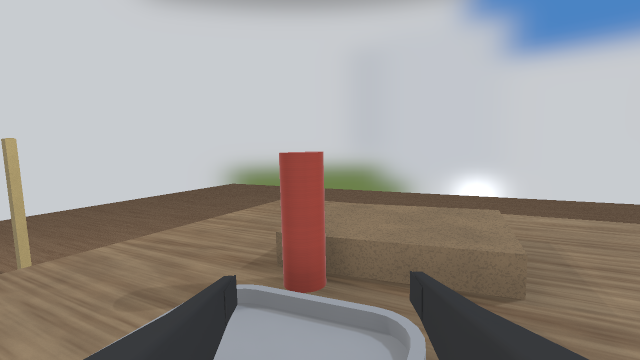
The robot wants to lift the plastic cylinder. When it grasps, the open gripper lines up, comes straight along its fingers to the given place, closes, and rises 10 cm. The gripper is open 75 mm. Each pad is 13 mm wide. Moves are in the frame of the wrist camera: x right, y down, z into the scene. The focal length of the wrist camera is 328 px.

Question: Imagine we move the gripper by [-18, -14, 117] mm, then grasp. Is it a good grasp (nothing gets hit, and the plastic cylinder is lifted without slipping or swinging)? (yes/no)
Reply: no

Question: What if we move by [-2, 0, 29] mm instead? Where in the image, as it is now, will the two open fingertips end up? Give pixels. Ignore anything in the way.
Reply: [246, 271] and [390, 267]

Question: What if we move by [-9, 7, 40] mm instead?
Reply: [239, 278] and [374, 275]
